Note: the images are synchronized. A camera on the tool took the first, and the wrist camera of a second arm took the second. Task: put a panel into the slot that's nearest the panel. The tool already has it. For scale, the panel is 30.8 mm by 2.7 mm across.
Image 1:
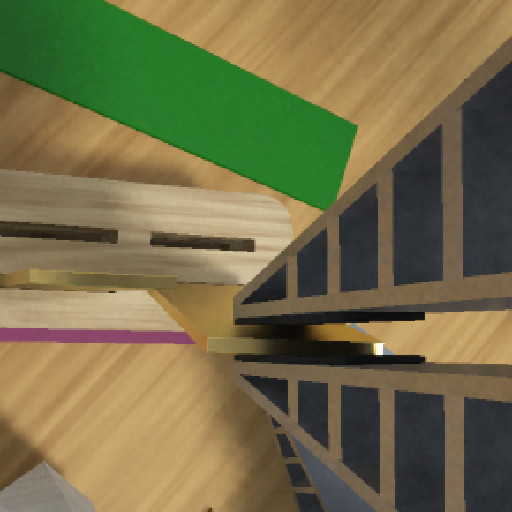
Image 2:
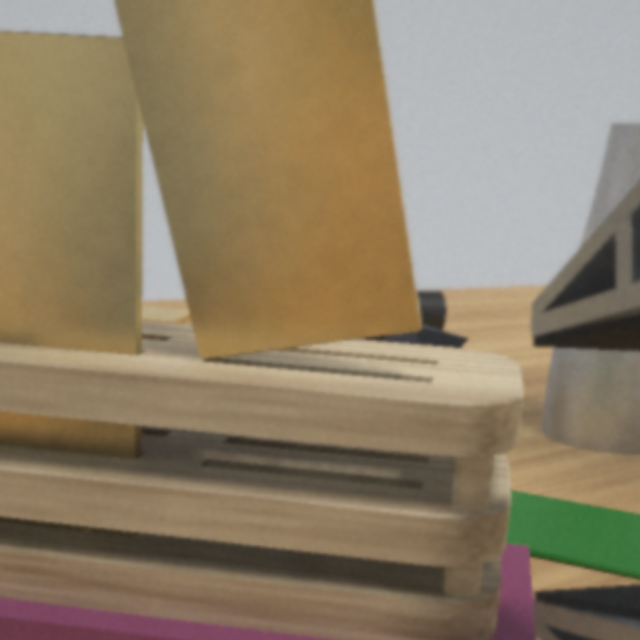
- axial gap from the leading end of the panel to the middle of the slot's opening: 3.6 mm
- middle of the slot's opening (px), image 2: (317, 369)
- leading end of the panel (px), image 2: (310, 342)
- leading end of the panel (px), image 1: (203, 289)
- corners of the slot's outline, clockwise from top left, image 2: (202, 361), (209, 356), (433, 377), (431, 383)
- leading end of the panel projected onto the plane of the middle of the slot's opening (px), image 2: (308, 368)
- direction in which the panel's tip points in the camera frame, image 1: [-0.09, -0.22, 0.97]
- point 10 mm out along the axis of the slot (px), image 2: (321, 296)
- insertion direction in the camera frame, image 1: [-0.30, -0.07, 0.95]
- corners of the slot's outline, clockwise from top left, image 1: (148, 280), (253, 285), (252, 298), (148, 294)
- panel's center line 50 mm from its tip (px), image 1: (262, 326)

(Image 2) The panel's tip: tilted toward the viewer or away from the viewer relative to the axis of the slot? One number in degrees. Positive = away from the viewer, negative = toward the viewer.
7.3

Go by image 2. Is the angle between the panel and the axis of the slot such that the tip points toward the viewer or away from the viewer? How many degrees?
away, 7.3 degrees
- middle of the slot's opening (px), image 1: (202, 289)
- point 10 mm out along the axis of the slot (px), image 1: (219, 289)
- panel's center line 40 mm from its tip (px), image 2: (249, 29)
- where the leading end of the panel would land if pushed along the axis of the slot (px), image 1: (198, 289)
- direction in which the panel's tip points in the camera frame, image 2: [0.17, 0.90, 0.41]
